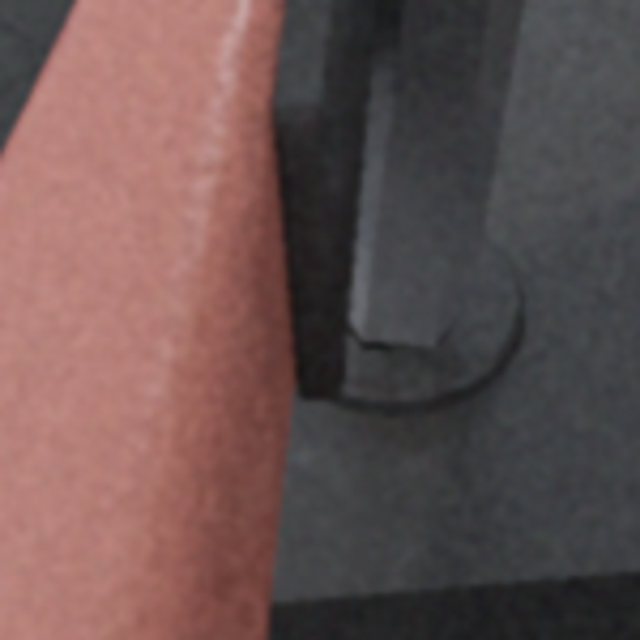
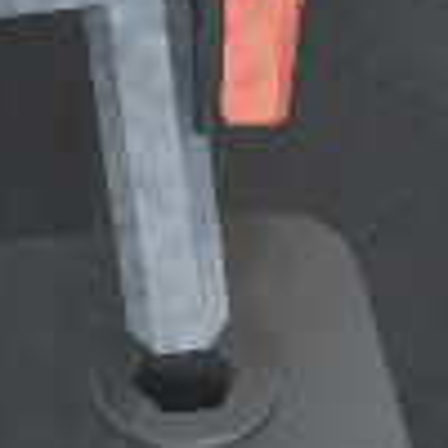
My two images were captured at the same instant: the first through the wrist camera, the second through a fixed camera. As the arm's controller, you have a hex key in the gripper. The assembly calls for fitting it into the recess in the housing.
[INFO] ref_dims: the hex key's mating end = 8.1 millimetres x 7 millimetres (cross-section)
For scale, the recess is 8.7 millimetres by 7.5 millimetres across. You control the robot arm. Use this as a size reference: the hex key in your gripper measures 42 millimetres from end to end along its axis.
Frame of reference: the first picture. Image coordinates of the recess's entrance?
(398, 299)
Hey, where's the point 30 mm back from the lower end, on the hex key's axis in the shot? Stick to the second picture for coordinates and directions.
(139, 29)
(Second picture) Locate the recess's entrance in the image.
(184, 377)
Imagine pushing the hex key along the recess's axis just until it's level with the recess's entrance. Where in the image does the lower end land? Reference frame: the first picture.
(402, 333)
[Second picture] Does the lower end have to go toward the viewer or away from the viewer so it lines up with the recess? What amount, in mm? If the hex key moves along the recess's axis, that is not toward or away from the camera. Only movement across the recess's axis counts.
Toward, 2.6 mm
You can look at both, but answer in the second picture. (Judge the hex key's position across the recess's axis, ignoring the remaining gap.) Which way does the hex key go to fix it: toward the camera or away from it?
Toward the camera, 2.6 mm.
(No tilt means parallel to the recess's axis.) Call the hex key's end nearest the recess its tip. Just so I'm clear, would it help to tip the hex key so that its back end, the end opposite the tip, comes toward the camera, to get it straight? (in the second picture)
Yes
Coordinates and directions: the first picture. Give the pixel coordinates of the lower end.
(400, 297)
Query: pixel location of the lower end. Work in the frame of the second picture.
(179, 327)
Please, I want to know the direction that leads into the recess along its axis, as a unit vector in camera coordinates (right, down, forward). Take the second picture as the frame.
[0.05, 0.64, 0.77]
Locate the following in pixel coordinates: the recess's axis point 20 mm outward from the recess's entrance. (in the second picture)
(192, 196)
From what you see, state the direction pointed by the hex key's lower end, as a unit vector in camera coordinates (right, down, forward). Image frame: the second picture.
[0.17, 0.70, 0.70]
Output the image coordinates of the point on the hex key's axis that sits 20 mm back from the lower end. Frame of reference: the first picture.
(434, 64)
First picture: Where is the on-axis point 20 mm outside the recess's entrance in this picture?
(386, 46)
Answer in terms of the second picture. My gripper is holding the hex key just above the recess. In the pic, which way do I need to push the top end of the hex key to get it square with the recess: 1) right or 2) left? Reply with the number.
1
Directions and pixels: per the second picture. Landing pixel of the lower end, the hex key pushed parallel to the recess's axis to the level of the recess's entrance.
(178, 354)
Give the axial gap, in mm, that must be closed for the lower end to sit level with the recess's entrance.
3.0 mm
